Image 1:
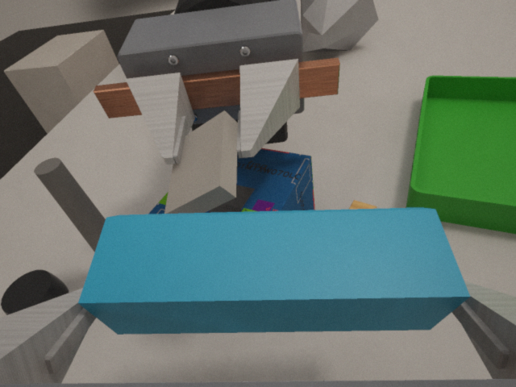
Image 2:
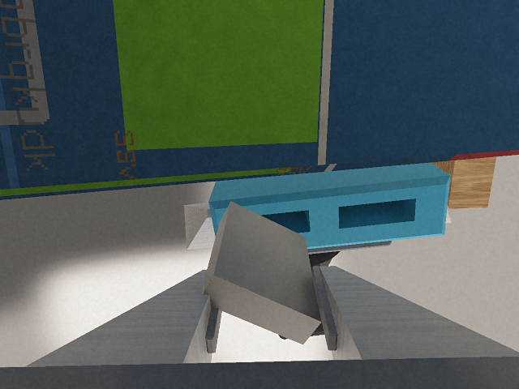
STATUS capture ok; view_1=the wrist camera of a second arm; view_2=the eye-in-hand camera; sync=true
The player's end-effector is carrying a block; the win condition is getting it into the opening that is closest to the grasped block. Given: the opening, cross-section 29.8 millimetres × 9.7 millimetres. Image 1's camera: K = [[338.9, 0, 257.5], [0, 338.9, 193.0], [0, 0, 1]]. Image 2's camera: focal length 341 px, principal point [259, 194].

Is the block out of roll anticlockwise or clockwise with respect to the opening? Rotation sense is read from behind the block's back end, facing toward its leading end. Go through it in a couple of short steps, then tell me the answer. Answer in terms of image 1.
Across its leading end, its midline runs from [190, 201] to [207, 211]
Matched to the opening, that would run from [196, 199] to [201, 212]
So it's rolled about 35° clockwise
So: clockwise

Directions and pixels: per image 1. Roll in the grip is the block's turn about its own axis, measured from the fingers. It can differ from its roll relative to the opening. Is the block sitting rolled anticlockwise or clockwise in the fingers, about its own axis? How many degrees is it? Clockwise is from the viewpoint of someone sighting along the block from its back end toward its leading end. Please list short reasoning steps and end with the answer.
Across its leading end, its midline runs from [190, 201] to [207, 211]
Square in the fingers, that would run from [195, 199] to [201, 212]
So it's rolled about 30° clockwise
So: 30° clockwise

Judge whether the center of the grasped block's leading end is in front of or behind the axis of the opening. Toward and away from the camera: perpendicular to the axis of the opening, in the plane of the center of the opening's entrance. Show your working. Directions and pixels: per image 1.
Image 1: leading end at [199, 206], opening at [198, 234]
Image 2: leading end at [262, 229], opening at [272, 224]
Let g be the gap along the axis, d the offset away from image 1's camera, and s the offset to the right in image 1
s ≈ -1.1 mm
In image 1 it looks 10.2 mm out along the axis: 0.86 g - 0.51 d = 10.2
In image 2 it looks 1.2 mm out along the axis: 0.46 g - 0.85 d - 0.26 s = 1.2
Solving: g = 16.5 mm, d = 7.9 mm
So: behind

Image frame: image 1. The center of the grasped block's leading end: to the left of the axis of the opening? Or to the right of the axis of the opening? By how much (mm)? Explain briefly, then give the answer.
Leading end at [199, 206], opening at [198, 234]
Gap along the axis ≈ 16.6 mm
Pushed straight in, it lands at [193, 245]
Its miss has a component of 3.3 px to the left
Scale that way ≈ 3.04 px/mm
Offset = 3.3 / 3.04 = 1.1 mm
So: 1.1 mm left

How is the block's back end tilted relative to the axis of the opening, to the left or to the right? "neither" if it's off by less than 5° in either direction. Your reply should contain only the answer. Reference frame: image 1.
neither
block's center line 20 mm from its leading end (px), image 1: [203, 166]
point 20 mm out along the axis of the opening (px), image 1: [204, 186]
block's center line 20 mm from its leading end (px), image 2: [261, 262]
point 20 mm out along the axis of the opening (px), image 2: [273, 251]
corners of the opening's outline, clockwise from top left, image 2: [233, 218], [308, 210], [310, 231], [237, 239]
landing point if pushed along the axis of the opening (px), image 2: [262, 208]
